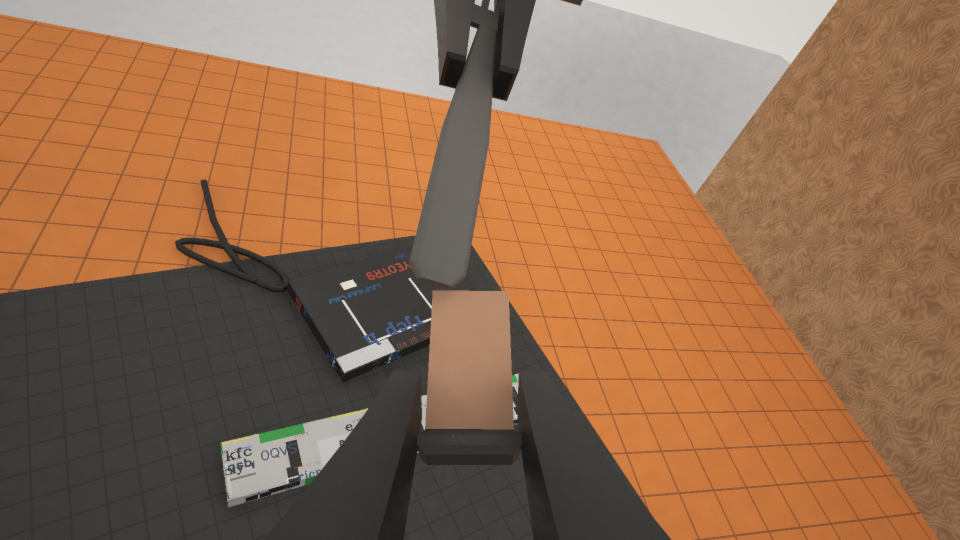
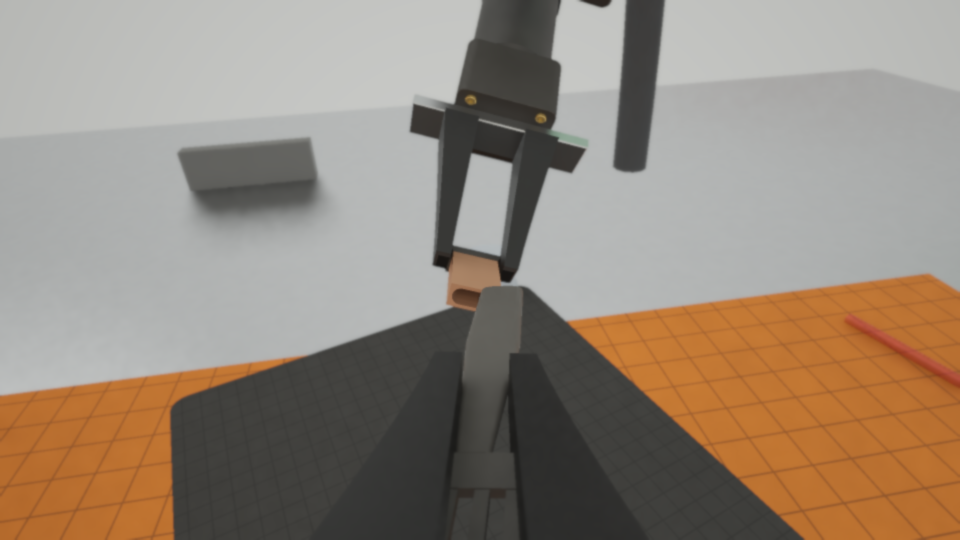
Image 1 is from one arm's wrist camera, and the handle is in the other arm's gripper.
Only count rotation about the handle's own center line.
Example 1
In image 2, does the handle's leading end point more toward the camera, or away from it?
Away
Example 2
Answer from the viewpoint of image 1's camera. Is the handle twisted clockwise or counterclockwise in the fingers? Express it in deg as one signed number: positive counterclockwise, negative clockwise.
-4
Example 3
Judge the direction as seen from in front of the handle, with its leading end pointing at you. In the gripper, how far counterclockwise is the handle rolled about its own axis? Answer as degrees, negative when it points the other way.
-4
